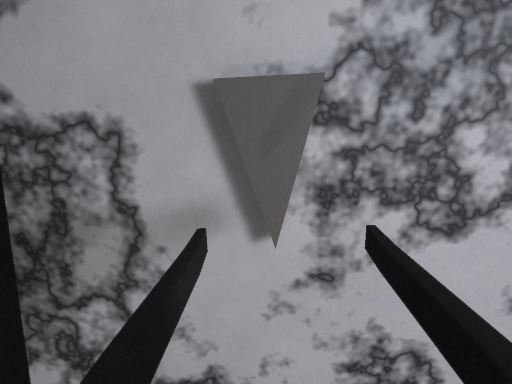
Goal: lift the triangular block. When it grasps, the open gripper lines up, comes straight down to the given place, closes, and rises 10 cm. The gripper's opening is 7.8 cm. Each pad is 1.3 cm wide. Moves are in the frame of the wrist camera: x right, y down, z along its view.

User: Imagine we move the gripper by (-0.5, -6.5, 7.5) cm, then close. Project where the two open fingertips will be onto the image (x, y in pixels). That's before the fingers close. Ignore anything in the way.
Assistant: (215, 134) and (325, 131)

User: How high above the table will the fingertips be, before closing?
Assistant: 2.1 cm

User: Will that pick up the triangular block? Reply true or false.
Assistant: true

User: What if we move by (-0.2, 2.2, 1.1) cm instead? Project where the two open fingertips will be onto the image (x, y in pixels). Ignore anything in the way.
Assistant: (205, 279) and (354, 277)

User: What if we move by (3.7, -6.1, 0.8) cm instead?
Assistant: (281, 121) and (433, 116)

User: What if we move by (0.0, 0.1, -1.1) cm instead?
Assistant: (204, 246) and (373, 243)

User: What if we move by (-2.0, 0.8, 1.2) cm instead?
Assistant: (172, 251) and (320, 248)

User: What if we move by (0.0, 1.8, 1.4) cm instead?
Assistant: (210, 270) and (357, 267)

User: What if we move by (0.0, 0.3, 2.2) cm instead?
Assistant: (212, 240) and (352, 237)

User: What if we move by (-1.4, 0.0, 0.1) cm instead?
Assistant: (179, 239) and (336, 236)
